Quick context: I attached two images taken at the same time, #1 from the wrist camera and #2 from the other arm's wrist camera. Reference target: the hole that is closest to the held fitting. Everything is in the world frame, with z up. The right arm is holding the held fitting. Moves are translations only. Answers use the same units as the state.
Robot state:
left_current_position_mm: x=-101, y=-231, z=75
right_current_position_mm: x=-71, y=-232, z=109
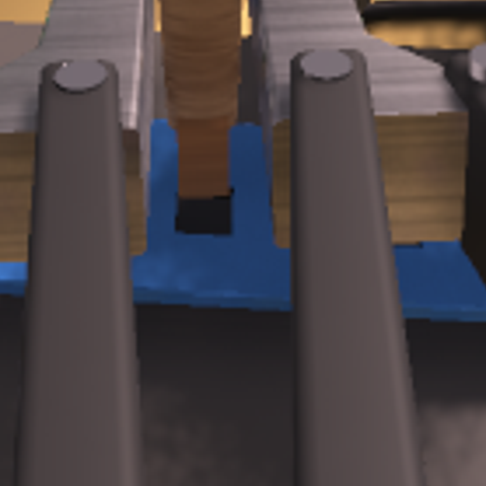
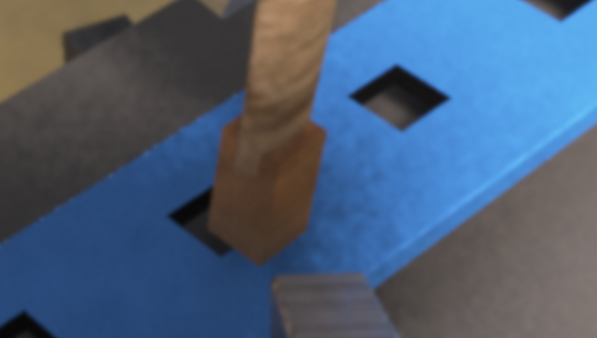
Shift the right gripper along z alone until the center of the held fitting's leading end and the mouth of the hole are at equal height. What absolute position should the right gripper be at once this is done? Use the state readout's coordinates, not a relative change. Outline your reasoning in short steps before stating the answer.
Now at x=-71, y=-232, z=109
Move by x=0, y=0, z=-1
x: -71 + 0 = -71
y: -232 + 0 = -232
z: 109 - 1 = 108
Answer: x=-71, y=-232, z=108
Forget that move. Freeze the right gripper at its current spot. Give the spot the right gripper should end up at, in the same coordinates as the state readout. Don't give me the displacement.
x=-71, y=-232, z=109
